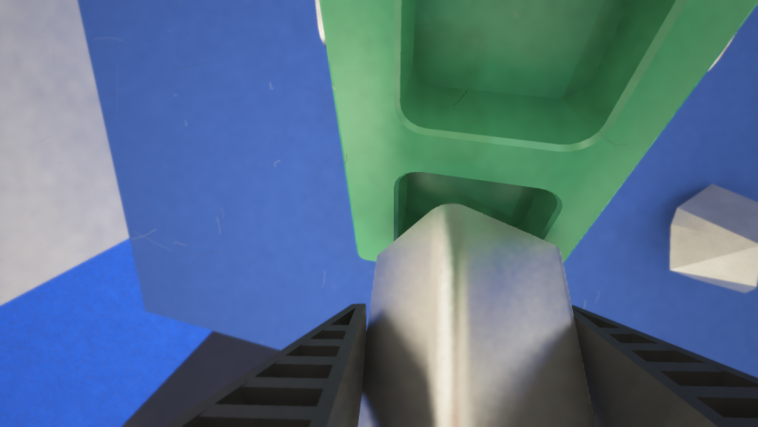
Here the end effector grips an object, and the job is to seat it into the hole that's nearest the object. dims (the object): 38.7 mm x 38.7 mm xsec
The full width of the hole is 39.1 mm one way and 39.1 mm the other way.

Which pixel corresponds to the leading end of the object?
[461, 253]

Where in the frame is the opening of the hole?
[465, 230]

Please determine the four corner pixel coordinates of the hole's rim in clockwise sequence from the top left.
[397, 171], [565, 195], [518, 276], [396, 254]

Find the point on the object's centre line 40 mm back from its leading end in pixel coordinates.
[465, 415]

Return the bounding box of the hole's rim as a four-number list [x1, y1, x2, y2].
[396, 171, 565, 276]

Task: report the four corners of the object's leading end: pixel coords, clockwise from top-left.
[375, 257], [447, 198], [562, 248], [471, 290]

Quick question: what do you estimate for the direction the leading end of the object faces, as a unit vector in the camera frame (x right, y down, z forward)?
[0.11, -0.82, 0.56]

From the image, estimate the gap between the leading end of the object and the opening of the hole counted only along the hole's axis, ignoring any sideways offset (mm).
5.3 mm

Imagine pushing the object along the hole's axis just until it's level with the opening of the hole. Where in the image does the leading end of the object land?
[463, 238]

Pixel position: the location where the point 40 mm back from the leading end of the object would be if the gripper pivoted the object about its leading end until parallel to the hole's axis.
[445, 410]

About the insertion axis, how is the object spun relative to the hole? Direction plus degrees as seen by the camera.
CW 30°

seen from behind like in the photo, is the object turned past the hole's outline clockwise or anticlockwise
clockwise

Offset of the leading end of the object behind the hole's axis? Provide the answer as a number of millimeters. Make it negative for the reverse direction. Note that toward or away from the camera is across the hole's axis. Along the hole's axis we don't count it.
3.8

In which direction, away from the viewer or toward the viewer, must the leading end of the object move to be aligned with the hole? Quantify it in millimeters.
toward, 3.8 mm

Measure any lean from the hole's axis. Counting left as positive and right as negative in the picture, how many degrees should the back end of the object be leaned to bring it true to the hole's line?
6°

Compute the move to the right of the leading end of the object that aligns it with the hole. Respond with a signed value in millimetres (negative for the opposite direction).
0.4

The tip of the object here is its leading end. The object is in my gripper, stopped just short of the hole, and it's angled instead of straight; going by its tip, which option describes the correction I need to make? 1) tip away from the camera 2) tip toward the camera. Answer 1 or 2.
1

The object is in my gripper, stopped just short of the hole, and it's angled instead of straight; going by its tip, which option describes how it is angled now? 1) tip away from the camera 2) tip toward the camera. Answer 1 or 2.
2

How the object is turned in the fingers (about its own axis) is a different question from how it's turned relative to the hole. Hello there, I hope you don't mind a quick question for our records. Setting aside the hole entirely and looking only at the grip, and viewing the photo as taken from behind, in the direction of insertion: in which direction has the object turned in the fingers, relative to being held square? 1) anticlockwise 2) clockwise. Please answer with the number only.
2

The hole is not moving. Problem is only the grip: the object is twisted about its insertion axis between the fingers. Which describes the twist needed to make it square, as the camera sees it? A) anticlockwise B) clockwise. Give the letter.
A
